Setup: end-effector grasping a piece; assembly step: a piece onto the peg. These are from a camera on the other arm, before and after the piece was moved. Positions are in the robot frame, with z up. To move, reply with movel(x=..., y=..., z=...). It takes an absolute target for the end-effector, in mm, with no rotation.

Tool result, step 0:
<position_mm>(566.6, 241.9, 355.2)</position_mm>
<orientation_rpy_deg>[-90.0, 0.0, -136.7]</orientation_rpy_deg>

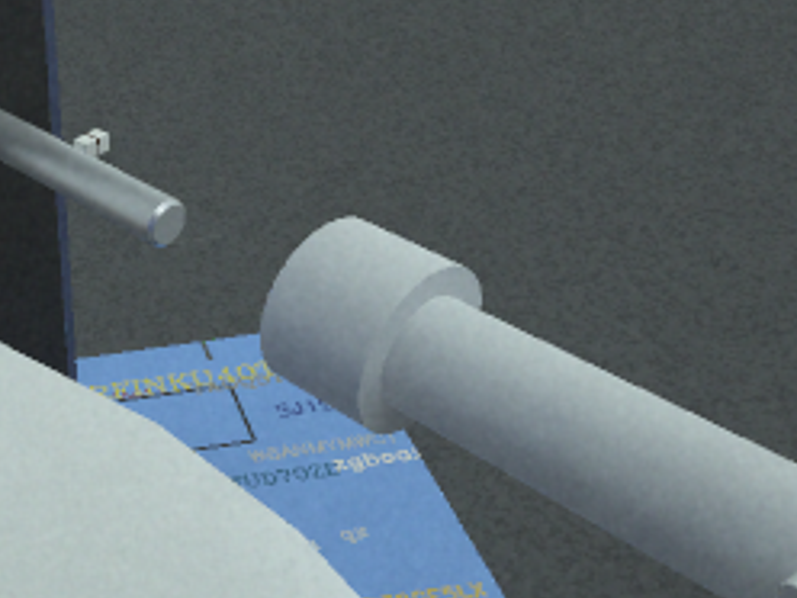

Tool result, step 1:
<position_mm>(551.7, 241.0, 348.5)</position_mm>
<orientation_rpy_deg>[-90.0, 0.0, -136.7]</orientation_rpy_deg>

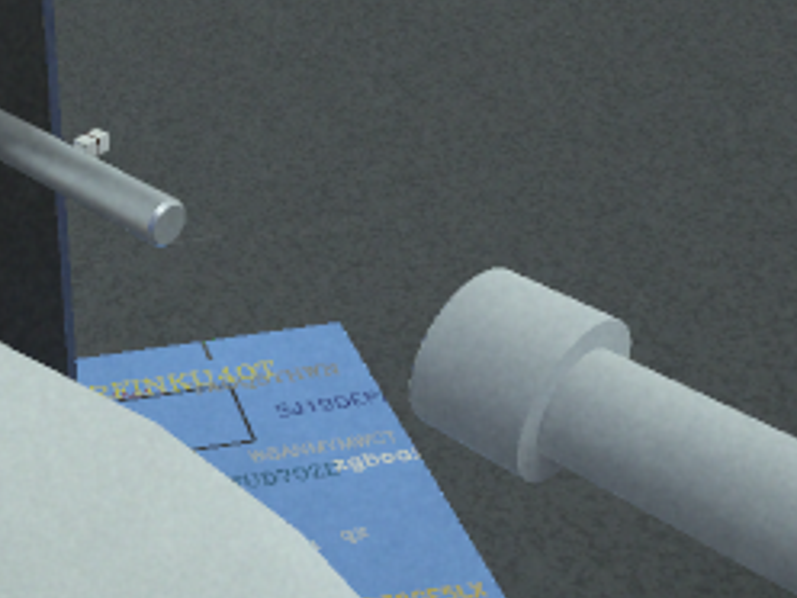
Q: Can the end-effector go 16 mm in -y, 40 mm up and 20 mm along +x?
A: movel(x=571.7, y=225.0, z=388.5)
